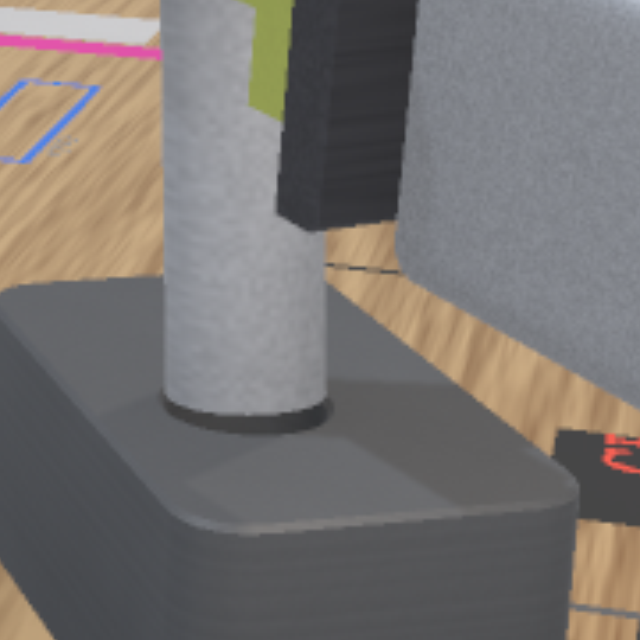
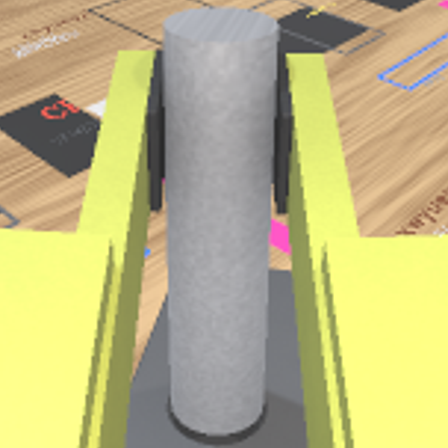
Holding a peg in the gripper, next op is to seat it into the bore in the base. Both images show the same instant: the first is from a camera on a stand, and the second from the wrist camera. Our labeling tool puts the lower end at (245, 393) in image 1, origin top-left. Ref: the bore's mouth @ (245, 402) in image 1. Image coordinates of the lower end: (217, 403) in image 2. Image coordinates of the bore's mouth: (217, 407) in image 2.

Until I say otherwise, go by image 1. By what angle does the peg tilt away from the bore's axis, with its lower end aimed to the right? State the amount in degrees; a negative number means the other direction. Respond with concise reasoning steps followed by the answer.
Lower end at (245, 393)
30 mm back along its center line: (243, 145)
If it were straight, that would be at (259, 150)
The difference has a component of 16.2 px to the left
At about 8.65 px/mm, that's 16.2 / 8.65 = 1.9 mm
Its back end leans asin(1.9 / 30) = 4° that way, so its lower end points to the right
=> 4
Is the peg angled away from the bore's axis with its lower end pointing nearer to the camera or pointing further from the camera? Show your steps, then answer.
Lower end at (245, 393)
30 mm back along its center line: (243, 145)
If it were straight, that would be at (259, 150)
The difference has a component of 6.1 px further from the camera
At about 2.28 px/mm, that's 6.1 / 2.28 = 2.7 mm
Its back end leans asin(2.7 / 30) = 5° that way, so its lower end points nearer to the camera
=> Nearer
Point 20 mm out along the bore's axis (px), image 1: (254, 242)
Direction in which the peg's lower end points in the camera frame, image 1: [0.03, 0.99, 0.16]
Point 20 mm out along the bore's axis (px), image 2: (217, 341)
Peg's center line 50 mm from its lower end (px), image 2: (218, 197)
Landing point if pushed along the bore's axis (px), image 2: (217, 406)
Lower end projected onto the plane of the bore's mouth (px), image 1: (245, 402)
